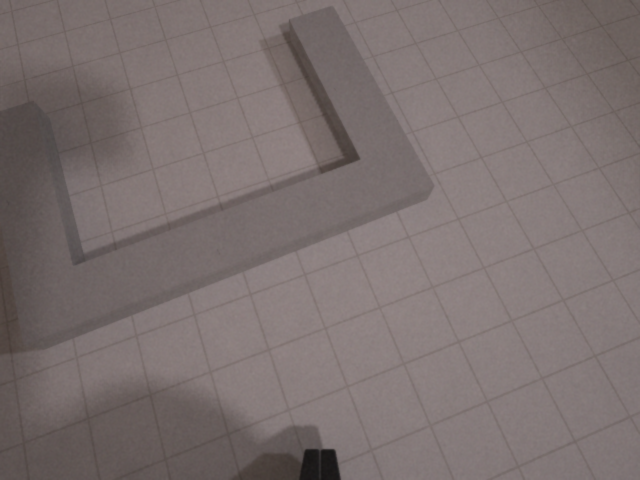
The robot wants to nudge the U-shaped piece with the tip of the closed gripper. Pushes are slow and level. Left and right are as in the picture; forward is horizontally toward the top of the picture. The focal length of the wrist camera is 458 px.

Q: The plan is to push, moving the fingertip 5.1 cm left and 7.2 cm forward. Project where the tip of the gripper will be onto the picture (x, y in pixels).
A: (162, 217)

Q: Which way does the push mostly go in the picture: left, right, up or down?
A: up

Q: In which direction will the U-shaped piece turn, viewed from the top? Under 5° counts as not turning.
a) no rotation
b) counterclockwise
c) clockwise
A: c

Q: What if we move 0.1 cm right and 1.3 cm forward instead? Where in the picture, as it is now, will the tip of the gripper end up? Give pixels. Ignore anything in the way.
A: (322, 414)

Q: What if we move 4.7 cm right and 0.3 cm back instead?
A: (497, 479)
